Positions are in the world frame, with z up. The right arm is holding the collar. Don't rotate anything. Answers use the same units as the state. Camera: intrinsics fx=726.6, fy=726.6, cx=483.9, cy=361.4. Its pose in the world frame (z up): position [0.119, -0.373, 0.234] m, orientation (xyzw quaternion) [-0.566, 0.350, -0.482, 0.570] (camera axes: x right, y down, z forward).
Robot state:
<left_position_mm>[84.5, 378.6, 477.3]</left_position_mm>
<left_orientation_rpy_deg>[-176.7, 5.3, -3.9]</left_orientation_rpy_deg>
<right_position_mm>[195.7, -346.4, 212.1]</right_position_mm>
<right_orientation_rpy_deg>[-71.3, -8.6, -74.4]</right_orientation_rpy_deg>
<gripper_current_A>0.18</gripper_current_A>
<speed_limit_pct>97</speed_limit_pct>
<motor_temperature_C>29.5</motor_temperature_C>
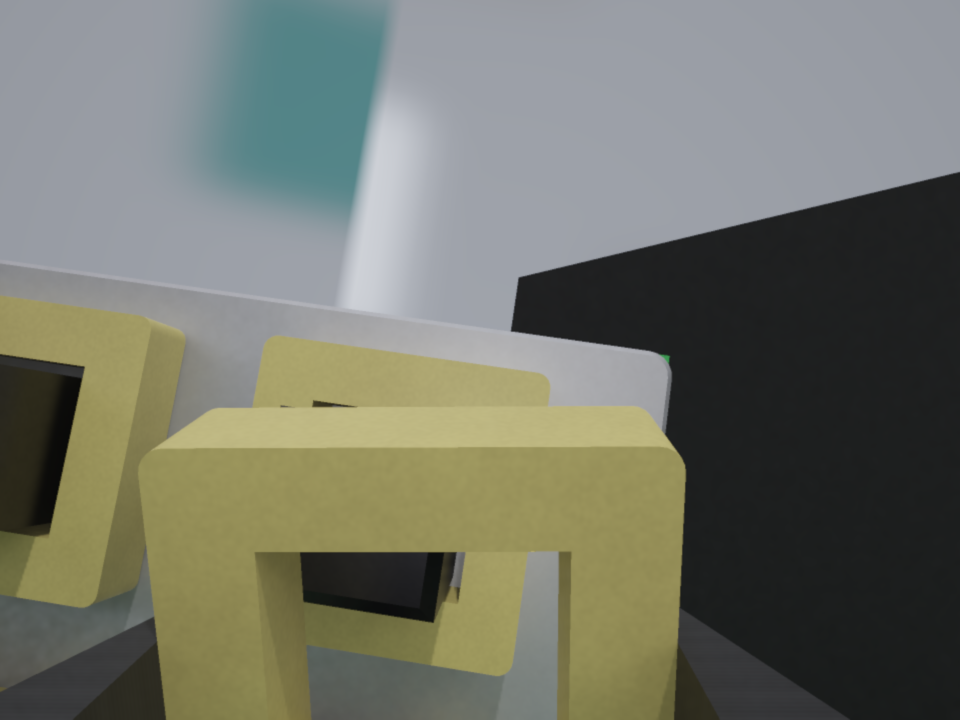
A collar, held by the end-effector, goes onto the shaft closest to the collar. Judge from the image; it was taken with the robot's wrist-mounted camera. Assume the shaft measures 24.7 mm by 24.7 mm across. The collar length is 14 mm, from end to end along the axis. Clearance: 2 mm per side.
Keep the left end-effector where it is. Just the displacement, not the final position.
[0.0, 0.0, 0.0]

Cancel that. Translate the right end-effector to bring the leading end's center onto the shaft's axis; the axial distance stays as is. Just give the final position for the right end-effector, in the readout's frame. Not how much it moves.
[192.4, -334.2, 220.6]
